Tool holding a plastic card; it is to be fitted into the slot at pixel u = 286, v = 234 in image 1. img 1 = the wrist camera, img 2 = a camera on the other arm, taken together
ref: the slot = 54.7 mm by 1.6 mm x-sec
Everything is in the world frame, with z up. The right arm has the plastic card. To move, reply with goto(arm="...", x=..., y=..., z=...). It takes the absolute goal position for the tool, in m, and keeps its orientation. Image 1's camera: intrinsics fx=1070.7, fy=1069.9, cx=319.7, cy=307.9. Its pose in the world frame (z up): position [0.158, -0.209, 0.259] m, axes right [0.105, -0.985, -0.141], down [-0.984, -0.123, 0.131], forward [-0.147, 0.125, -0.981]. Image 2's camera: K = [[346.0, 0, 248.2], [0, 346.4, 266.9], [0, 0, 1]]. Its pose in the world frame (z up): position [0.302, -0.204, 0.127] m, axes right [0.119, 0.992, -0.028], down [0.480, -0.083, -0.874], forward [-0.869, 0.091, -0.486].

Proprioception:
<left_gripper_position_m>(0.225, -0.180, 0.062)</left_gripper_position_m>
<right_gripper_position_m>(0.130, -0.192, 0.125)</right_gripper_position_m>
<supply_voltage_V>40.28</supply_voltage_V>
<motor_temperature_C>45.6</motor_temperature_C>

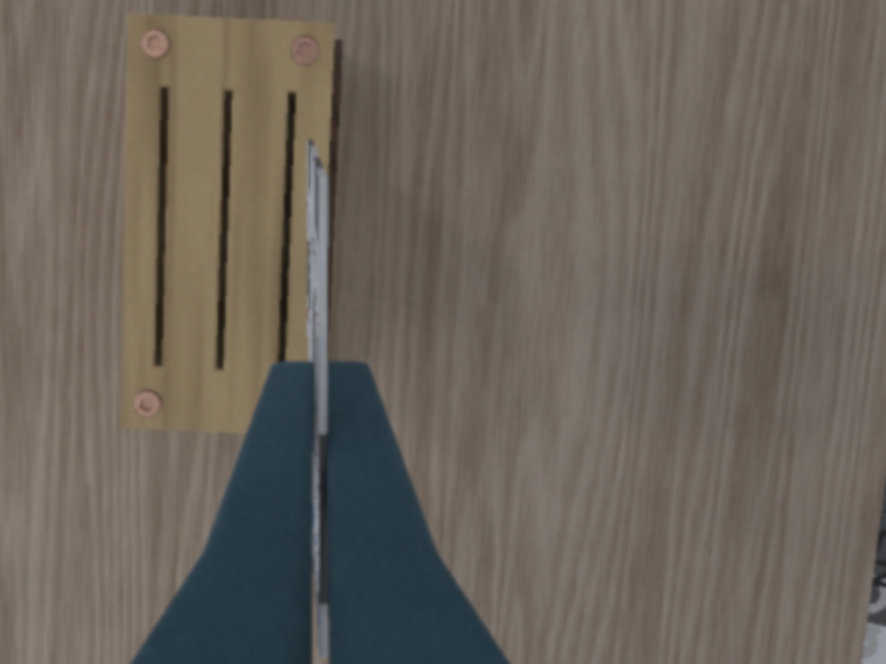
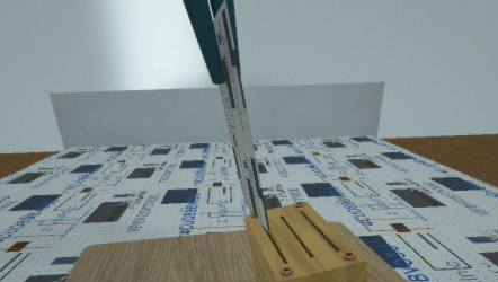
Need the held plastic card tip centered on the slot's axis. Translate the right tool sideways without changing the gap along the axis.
goto(arm="right", x=0.138, y=-0.186, z=0.126)

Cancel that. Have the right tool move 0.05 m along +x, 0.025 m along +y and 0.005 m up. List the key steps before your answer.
Now at (0.130, -0.192, 0.125)
Move by (0.050, 0.025, 0.005)
x: 0.130 + 0.050 = 0.180
y: -0.192 + 0.025 = -0.167
z: 0.125 + 0.005 = 0.130
So: goto(arm="right", x=0.180, y=-0.167, z=0.130)
